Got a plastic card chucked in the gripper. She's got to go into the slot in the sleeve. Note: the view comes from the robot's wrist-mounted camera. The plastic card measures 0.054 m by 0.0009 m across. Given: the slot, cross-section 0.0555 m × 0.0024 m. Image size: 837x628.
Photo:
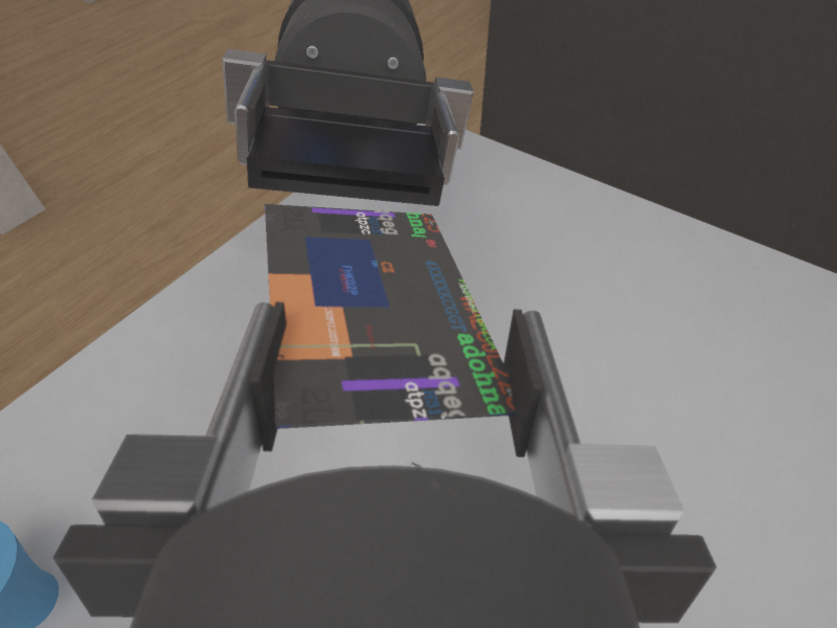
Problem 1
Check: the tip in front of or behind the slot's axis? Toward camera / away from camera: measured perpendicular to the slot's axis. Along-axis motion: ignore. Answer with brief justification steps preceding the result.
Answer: Tip at (352, 210), slot at (347, 182)
Gap along the axis ≈ 11.2 mm
Pushed straight in, it lands at (352, 193)
Its miss has a component of 10.7 px away from the viewer
Scale that way ≈ 2.73 px/mm
Offset = 10.7 / 2.73 = 3.9 mm
=> behind

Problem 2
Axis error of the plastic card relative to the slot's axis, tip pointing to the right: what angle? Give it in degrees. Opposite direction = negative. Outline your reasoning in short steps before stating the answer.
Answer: Tip at (352, 210)
50 mm back along its center line: (379, 309)
If it were straight, that would be at (350, 309)
The difference has a component of 29.4 px to the right
At about 3.96 px/mm, that's 29.4 / 3.96 = 7.4 mm
Its back end leans asin(7.4 / 50) = 9° that way, so its tip points to the left
=> -9

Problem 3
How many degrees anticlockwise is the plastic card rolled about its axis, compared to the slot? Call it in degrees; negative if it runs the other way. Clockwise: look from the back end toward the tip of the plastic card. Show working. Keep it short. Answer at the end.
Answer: Across its tip, its midline runs from (269, 205) to (427, 214)
Matched to the slot, that would run from (269, 208) to (428, 211)
So it's rolled about 3° clockwise
=> -3

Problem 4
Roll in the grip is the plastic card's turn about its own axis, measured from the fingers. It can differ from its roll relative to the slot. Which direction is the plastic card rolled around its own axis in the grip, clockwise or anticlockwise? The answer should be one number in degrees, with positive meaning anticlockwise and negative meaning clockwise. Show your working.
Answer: Across its tip, its midline runs from (269, 205) to (427, 214)
Square in the fingers, that would run from (270, 216) to (429, 204)
So it's rolled about 9° clockwise
=> -9

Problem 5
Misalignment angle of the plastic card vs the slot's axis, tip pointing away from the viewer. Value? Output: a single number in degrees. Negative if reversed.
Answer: 0
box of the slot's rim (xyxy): [261, 170, 430, 193]
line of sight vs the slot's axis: 27 degrees
